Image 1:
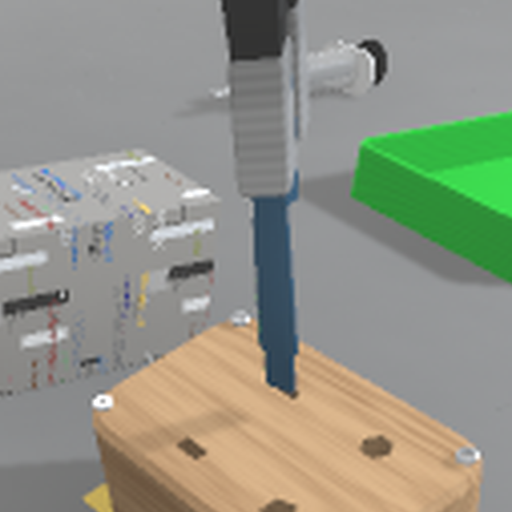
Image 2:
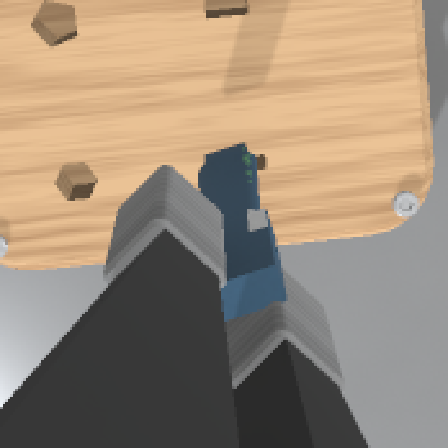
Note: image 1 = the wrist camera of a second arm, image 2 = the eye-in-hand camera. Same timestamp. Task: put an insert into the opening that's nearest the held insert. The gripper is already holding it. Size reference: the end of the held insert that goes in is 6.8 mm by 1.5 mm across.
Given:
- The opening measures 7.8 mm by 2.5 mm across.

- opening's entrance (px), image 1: (285, 388)
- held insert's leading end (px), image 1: (281, 387)
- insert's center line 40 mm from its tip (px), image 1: (270, 223)
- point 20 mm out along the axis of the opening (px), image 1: (280, 314)
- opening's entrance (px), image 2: (242, 164)
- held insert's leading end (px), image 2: (226, 152)
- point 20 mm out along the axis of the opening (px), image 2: (246, 196)
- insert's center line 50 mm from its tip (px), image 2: (233, 246)
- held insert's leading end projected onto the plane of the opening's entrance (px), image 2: (225, 147)
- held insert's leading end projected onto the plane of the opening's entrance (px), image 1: (281, 400)

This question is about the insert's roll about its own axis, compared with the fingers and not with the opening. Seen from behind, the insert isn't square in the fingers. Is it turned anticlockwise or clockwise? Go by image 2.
clockwise

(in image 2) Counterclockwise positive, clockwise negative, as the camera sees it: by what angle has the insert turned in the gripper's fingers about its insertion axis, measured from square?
-28°

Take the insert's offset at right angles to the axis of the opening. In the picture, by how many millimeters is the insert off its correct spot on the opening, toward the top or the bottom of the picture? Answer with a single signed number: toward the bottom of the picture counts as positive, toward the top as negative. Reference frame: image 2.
-2.9 mm

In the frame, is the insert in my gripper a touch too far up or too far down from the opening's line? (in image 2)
up

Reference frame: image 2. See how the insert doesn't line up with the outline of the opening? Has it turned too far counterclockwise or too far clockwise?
counterclockwise

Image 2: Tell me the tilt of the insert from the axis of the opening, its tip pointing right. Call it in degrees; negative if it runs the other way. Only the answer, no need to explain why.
0
